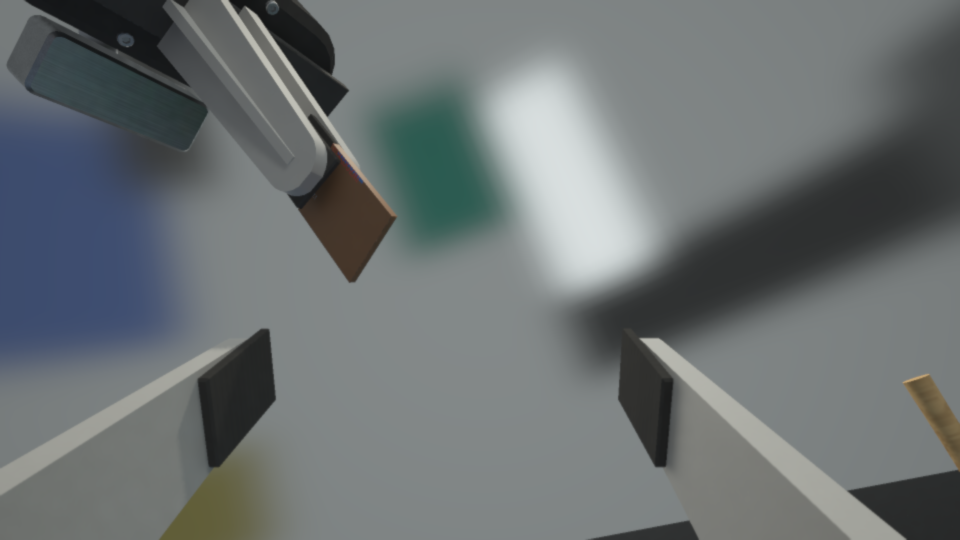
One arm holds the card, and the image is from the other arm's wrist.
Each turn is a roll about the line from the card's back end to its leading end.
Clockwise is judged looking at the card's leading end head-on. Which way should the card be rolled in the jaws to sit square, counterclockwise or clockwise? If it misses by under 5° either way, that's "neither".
clockwise
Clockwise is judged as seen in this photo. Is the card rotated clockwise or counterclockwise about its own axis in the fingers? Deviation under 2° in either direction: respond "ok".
counterclockwise
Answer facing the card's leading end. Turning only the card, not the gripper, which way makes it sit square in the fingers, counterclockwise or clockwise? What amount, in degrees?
14° clockwise
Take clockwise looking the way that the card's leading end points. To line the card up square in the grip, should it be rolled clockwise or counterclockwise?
counterclockwise
